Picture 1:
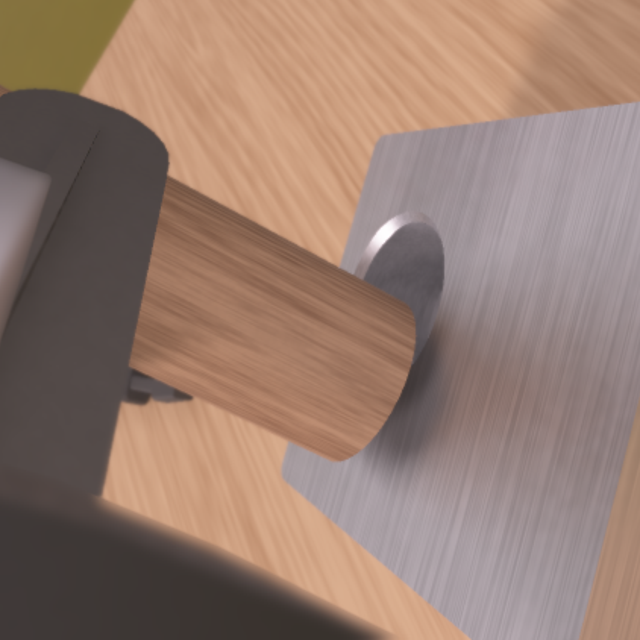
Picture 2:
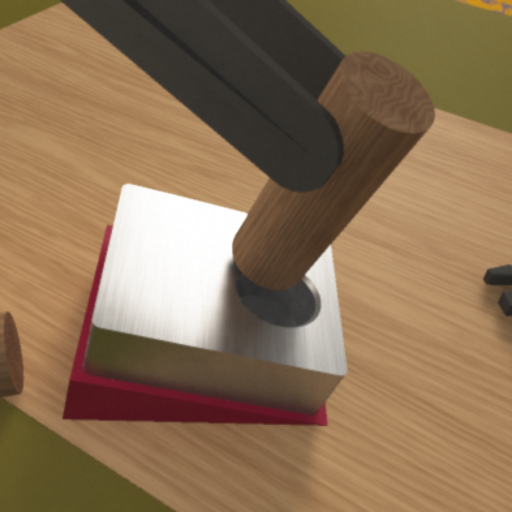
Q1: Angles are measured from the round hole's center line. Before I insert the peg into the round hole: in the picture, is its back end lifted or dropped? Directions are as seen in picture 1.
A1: Lifted

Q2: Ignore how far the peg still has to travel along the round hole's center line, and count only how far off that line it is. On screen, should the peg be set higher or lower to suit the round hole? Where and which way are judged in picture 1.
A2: higher

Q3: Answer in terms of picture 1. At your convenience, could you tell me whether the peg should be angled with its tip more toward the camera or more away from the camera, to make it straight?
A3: Away

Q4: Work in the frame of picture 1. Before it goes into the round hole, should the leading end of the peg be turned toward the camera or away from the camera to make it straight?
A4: away

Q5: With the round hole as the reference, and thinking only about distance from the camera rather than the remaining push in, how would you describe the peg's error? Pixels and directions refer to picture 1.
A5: Closer to the camera than the target

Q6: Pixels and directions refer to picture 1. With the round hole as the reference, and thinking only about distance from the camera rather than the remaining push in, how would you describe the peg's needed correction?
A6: Further from the camera

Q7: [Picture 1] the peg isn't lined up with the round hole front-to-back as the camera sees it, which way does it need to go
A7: back, away from the camera
